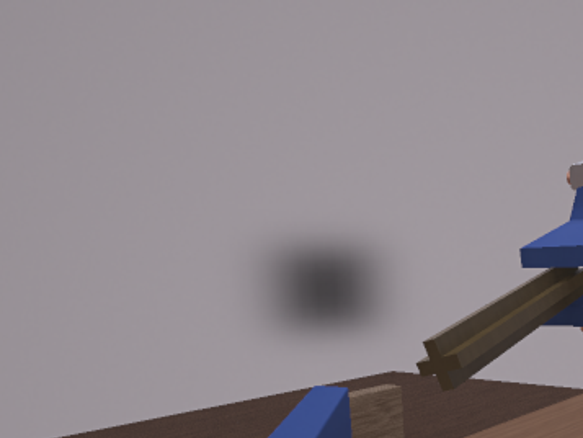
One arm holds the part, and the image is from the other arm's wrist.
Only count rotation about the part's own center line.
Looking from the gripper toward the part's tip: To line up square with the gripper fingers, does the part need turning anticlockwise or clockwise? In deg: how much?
14° anticlockwise
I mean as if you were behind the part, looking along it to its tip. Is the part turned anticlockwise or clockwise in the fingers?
Clockwise
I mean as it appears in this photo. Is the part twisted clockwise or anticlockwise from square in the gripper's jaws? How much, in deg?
14° anticlockwise
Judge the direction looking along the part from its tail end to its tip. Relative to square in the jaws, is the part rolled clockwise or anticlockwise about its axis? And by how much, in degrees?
14° clockwise
